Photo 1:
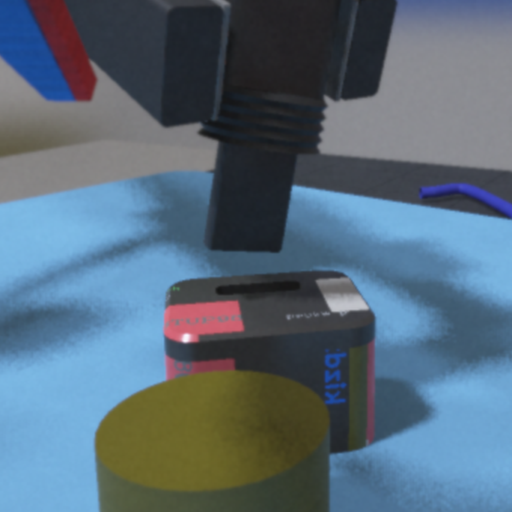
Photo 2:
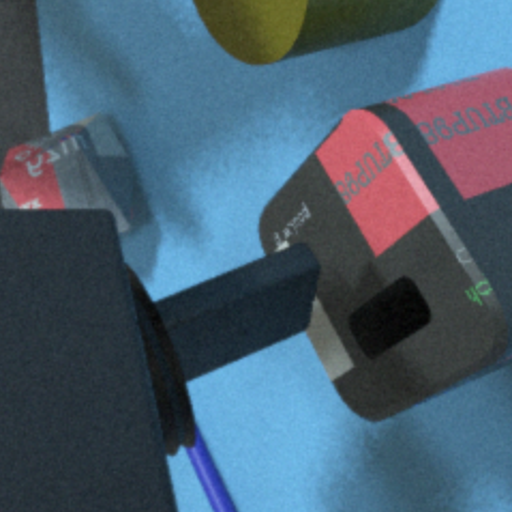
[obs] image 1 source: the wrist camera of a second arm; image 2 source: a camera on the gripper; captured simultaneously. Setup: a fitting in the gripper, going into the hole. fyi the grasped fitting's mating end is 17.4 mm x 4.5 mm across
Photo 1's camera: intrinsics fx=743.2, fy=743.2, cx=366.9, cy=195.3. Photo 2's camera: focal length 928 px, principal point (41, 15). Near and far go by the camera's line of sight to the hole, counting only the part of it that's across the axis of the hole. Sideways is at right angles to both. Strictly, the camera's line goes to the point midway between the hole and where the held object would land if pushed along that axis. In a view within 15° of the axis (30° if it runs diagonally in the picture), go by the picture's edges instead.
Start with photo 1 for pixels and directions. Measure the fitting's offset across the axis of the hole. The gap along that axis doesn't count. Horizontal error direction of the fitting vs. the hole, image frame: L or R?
L

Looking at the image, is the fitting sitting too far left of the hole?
Yes

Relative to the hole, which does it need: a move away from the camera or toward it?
away

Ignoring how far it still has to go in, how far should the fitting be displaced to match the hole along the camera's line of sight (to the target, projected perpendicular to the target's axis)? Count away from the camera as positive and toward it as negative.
+7.5 mm

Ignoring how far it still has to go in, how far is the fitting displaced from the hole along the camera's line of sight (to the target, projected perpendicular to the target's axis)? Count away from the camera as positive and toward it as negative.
-7.5 mm

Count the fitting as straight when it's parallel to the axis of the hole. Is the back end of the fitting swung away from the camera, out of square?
Yes

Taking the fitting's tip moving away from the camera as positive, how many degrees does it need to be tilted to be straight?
2°

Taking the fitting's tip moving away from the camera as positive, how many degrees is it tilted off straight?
-2°

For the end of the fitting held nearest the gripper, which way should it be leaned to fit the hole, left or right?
left

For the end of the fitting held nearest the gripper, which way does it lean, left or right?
right
